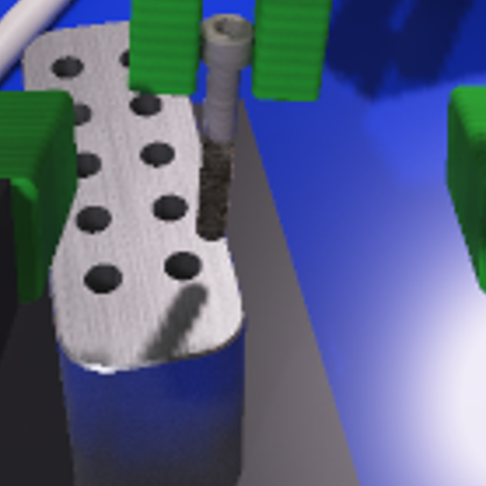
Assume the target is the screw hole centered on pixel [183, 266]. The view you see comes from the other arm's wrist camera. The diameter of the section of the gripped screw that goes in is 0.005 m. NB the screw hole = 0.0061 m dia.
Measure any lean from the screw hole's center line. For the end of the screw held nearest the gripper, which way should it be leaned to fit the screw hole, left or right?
left
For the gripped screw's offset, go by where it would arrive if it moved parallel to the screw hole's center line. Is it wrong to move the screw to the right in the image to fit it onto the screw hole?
Yes
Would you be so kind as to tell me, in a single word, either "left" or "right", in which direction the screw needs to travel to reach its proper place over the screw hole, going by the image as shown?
left
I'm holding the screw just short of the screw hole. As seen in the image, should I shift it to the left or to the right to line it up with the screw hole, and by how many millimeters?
To the left, 4.5 mm
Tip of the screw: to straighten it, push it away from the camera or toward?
Away
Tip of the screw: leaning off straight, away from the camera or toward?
Toward
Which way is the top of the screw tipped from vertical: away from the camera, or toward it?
away
